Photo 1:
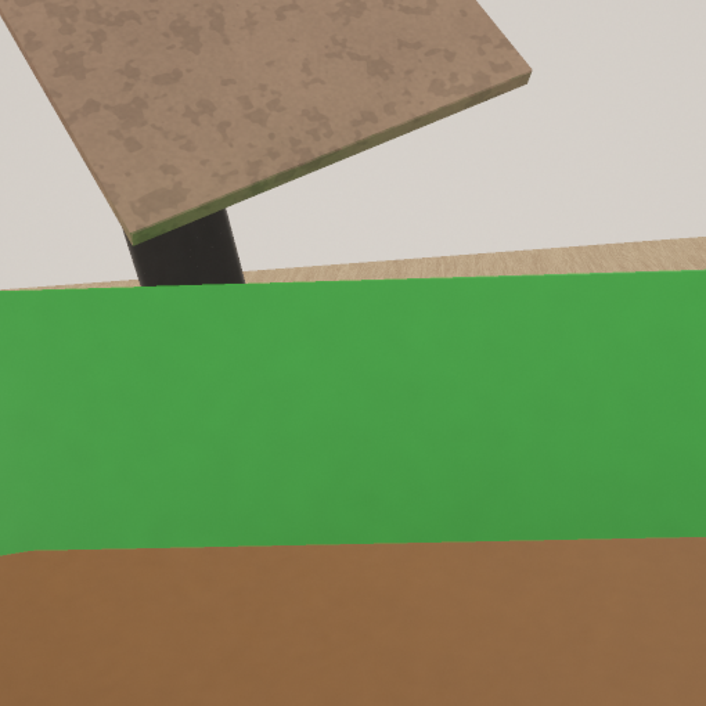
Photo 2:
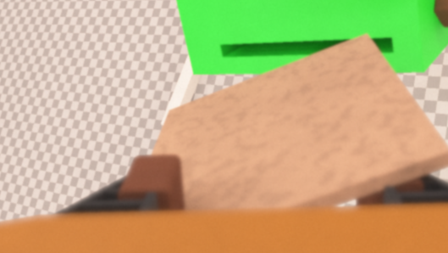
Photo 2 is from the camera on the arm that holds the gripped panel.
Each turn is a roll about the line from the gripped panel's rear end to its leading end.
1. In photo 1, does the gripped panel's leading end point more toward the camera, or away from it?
toward
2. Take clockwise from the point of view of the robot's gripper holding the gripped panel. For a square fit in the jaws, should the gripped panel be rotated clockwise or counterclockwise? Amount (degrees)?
clockwise, 20.0°
